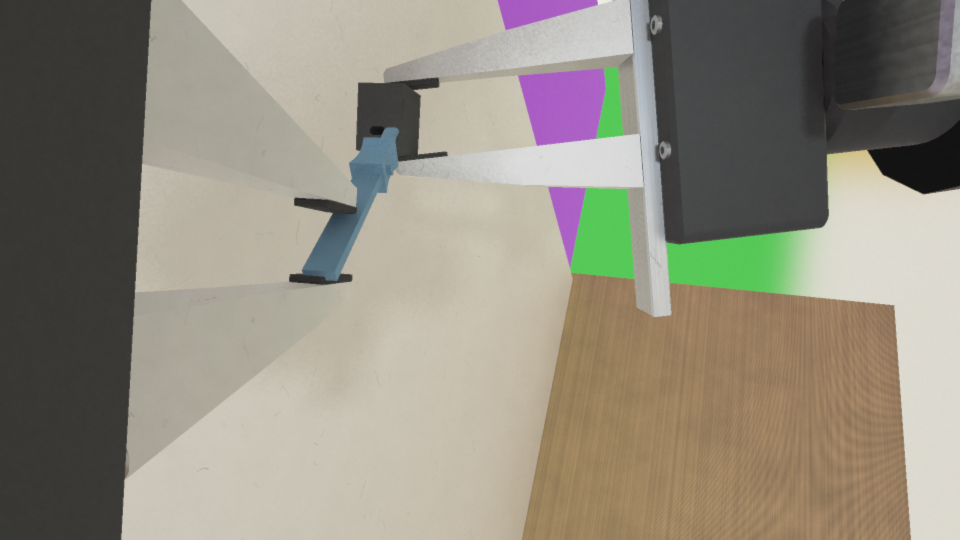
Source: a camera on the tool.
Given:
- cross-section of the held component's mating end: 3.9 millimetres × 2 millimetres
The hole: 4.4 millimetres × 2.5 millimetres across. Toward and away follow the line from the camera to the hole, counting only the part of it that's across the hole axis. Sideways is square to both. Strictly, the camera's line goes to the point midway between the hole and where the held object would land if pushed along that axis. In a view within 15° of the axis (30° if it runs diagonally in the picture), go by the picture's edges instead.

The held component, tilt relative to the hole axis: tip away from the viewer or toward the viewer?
Away
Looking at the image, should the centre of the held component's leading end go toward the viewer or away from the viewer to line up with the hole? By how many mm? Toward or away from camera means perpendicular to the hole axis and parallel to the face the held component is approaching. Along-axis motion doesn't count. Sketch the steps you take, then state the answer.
Tip at (392, 130), hole at (377, 130)
Gap along the axis ≈ 3.4 mm
Pushed straight in, it lands at (396, 132)
Its miss has a component of 18.7 px toward the viewer
Scale that way ≈ 3.46 px/mm
Offset = 18.7 / 3.46 = 5.4 mm
Answer: 5.4 mm away
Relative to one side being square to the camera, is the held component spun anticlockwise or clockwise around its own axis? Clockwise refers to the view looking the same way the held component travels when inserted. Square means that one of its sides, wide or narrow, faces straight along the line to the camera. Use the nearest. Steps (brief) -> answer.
Across its tip, its midline runs from (386, 130) to (398, 130)
Square to the camera, that would run from (386, 127) to (397, 133)
So it's rolled about 31° anticlockwise
Answer: Anticlockwise
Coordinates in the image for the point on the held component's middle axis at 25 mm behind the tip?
(368, 177)
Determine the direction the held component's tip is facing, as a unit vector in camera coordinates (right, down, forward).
[0.10, -0.64, 0.76]
